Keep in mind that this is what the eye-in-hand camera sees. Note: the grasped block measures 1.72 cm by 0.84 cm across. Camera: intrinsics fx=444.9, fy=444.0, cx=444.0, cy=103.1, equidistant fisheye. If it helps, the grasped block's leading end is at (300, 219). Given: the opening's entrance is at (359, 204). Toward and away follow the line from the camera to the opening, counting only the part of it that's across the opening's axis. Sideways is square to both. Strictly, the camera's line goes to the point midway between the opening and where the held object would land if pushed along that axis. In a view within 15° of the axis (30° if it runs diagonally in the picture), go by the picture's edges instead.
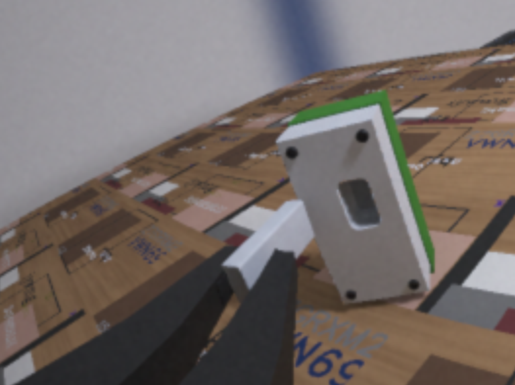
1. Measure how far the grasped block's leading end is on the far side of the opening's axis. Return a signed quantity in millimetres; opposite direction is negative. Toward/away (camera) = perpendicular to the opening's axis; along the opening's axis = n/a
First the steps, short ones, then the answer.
Leading end at (300, 219), opening at (359, 204)
Gap along the axis ≈ 2.2 mm
Pushed straight in, it lands at (302, 216)
Its miss has a component of 34.2 px away from the camera
Scale that way ≈ 2.08 px/mm
Offset = 34.2 / 2.08 = 16.4 mm
Final answer: 16.4
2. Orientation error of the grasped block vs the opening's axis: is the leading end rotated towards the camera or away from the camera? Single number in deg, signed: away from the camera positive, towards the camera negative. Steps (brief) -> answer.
Leading end at (300, 219)
30 mm back along its center line: (262, 261)
If it were straight, that would be at (278, 261)
The difference has a component of 7.5 px away from the camera
At about 2.08 px/mm, that's 7.5 / 2.08 = 3.6 mm
Its tail end leans asin(3.6 / 30) = 7° that way, so its leading end points towards the camera
Final answer: -7
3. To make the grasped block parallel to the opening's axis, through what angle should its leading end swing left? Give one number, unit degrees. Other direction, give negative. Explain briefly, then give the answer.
Leading end at (300, 219)
30 mm back along its center line: (262, 261)
If it were straight, that would be at (278, 261)
The difference has a component of 15.2 px left
At about 2.86 px/mm, that's 15.2 / 2.86 = 5.3 mm
Its tail end leans asin(5.3 / 30) = 10° that way, so its leading end points right
Final answer: 10
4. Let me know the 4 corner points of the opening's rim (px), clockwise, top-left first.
(335, 184), (365, 177), (382, 224), (353, 229)
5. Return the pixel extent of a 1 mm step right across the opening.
2.6
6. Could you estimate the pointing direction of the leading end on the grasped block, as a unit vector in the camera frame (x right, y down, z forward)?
[0.20, -0.29, 0.94]
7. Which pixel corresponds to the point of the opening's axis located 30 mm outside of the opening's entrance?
(345, 247)
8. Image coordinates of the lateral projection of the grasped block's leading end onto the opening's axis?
(358, 207)
